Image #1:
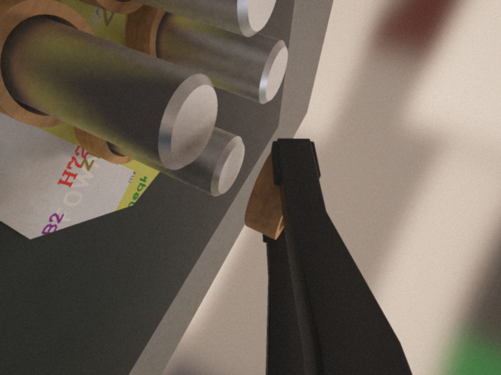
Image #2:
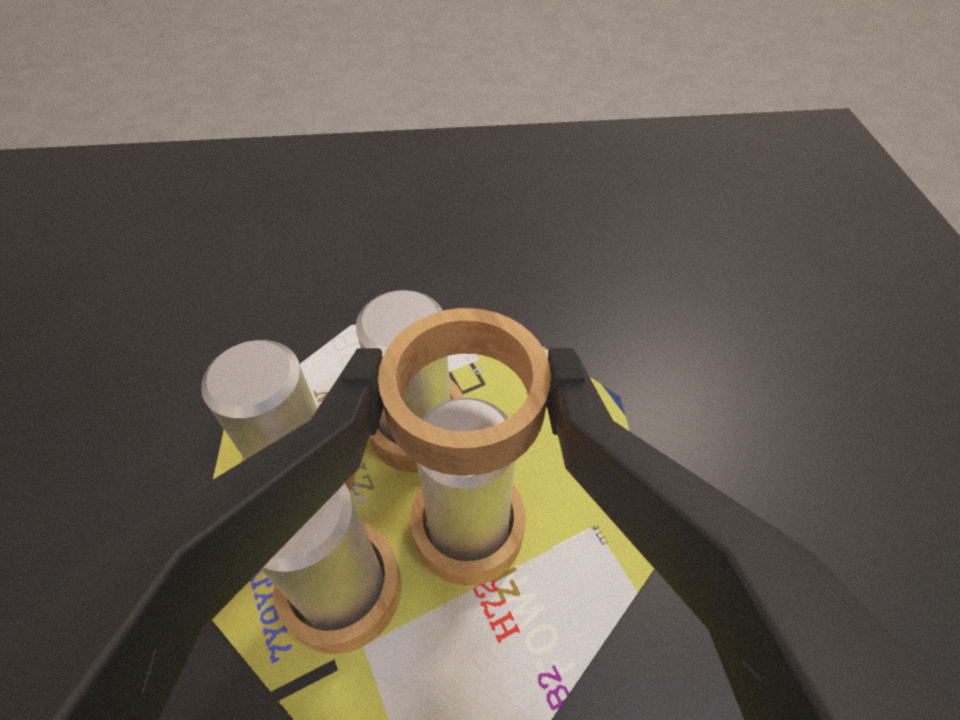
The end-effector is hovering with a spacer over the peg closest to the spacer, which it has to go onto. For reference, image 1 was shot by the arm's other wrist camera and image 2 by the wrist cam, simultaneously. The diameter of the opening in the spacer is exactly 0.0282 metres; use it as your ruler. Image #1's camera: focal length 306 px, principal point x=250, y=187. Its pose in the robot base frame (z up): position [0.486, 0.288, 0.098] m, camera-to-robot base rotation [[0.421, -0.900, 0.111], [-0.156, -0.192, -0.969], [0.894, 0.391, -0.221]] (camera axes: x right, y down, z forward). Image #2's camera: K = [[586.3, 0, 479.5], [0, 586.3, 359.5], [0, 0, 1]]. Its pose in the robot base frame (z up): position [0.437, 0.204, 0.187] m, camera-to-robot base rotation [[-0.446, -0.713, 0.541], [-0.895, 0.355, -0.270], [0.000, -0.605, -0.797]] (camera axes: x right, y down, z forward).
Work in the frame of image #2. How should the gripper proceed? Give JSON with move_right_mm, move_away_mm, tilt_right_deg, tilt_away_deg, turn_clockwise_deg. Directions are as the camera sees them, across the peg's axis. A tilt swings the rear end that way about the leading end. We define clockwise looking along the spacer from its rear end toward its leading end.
{"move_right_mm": -0.4, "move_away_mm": -0.1, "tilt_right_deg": 0, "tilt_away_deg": 0, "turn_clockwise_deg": 0}
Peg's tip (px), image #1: x=232, y=168
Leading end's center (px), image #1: x=265, y=183
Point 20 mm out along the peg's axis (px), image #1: x=279, y=188
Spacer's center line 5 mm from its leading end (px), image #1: x=277, y=188
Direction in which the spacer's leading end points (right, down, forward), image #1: [-0.89, -0.39, 0.22]
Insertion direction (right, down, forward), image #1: [-0.89, -0.39, 0.22]
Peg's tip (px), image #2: x=465, y=436
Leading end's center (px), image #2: x=465, y=403
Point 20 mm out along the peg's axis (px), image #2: x=463, y=389
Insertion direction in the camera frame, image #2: [0.00, 0.60, 0.80]
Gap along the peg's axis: 14.2 mm
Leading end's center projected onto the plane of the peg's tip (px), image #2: x=466, y=435
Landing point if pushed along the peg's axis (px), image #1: x=232, y=169
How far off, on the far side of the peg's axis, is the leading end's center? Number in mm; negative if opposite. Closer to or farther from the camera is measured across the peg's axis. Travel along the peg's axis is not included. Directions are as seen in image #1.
0.4
